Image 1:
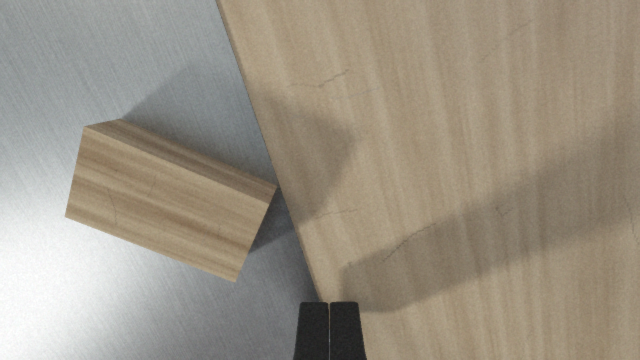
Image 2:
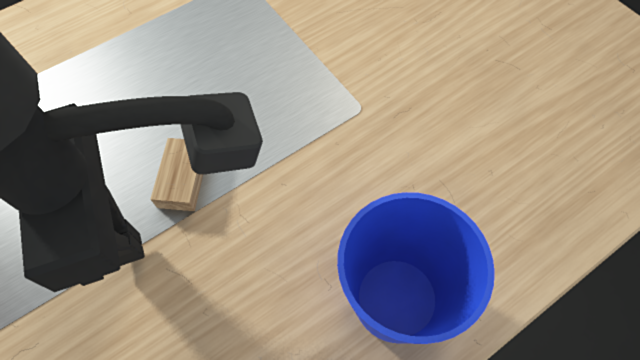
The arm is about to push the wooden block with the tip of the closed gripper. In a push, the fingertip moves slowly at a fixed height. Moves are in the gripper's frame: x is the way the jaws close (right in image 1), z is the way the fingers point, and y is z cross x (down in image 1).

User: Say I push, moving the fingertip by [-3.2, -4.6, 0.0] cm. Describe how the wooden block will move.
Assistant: It slides, and turns counterclockwise by about 15° (seen from above).
